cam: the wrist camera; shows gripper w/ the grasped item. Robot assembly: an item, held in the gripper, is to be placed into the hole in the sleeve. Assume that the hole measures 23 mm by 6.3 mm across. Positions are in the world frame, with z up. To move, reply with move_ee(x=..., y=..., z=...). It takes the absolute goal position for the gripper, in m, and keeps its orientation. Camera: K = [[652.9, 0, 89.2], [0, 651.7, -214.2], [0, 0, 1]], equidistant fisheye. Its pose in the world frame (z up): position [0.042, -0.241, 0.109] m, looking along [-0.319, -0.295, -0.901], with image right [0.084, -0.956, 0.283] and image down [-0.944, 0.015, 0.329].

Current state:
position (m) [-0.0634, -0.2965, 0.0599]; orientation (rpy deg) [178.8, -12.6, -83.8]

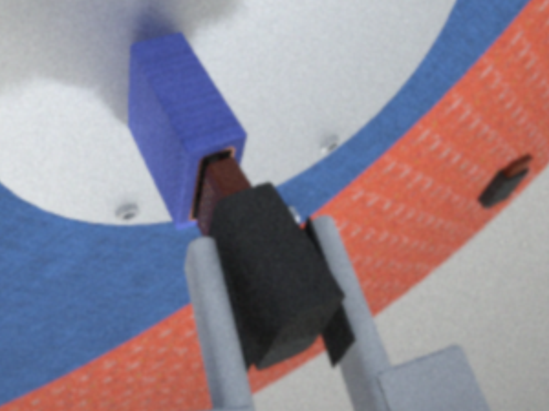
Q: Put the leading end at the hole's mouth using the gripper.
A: move_ee(x=-0.0634, y=-0.2965, z=0.0584)
